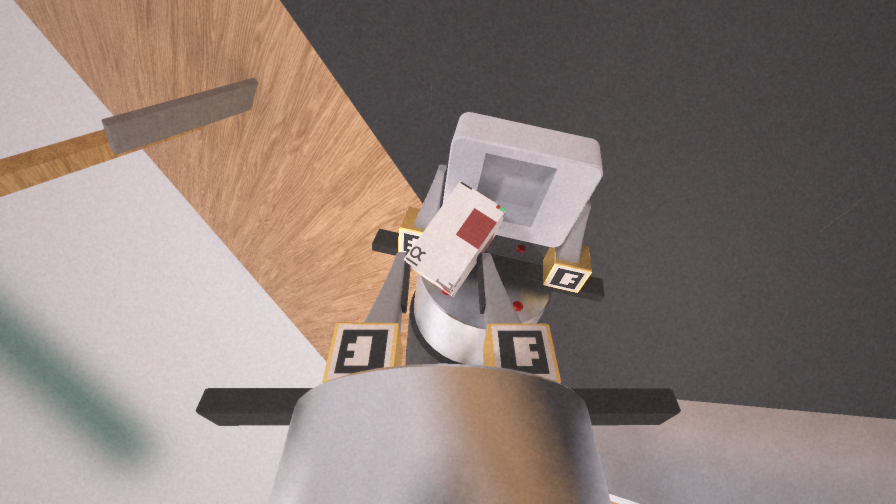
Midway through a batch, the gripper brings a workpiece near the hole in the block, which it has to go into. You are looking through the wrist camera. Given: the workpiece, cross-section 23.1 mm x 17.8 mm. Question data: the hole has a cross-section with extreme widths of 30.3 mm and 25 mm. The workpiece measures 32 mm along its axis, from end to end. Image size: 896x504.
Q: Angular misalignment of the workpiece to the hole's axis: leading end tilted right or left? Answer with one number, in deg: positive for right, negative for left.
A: +24.7
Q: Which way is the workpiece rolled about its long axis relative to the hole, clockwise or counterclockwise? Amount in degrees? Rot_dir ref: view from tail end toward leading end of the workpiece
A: Clockwise, 1.1°
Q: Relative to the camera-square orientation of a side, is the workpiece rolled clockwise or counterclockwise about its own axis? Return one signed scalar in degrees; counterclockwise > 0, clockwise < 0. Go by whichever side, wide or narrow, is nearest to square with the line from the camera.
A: +9.4
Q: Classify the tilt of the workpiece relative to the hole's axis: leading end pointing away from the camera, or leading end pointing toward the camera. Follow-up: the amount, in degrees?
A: Toward, 26.5°
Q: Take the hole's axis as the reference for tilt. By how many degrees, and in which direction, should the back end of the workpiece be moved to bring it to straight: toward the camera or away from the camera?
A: 26.5°, toward the camera
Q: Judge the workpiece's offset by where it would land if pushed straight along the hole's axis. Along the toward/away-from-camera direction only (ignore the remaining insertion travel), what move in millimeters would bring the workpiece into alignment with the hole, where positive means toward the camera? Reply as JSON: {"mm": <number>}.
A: {"mm": -0.8}
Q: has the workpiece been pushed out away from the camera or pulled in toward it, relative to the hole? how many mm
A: pulled in toward the camera, 0.8 mm
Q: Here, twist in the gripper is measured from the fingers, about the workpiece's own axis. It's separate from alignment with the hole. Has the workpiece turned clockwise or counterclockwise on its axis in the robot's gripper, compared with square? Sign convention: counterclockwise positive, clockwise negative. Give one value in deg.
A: +5.1
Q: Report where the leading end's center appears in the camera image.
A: (481, 206)
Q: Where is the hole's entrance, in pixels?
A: (510, 193)
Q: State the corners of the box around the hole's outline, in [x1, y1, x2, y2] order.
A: [471, 152, 557, 227]
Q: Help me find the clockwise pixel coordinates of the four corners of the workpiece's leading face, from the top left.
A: (460, 180), (506, 209), (500, 228), (461, 204)
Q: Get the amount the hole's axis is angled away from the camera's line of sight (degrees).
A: 41.0°
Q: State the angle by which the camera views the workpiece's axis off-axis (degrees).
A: 73.0°
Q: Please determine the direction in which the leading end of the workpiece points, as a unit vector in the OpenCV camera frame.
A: [0.57, -0.81, 0.14]
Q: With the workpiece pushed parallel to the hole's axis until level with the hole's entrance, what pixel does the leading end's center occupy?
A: (485, 188)
